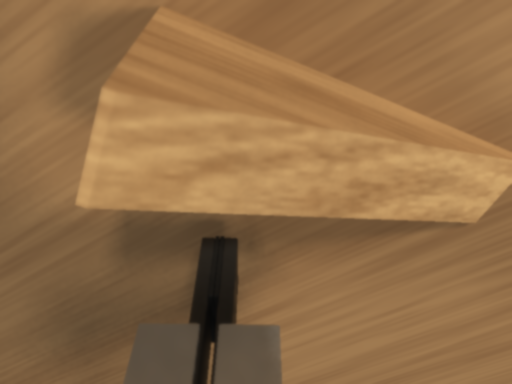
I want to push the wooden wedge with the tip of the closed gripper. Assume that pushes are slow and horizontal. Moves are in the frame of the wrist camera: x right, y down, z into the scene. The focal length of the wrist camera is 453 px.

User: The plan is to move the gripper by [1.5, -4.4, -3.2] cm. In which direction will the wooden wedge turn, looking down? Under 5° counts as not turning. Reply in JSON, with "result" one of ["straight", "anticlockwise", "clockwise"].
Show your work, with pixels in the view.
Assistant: The push goes from [221, 259] to [274, 91].
In the view, it goes mostly up.
The center of mass is at [289, 135]. Projected to the push's height, it's at [288, 122].
The push's line passes left of the center of mass.
Pushing up, left of the center of mass, turns it clockwise.
Answer: {"result": "clockwise"}
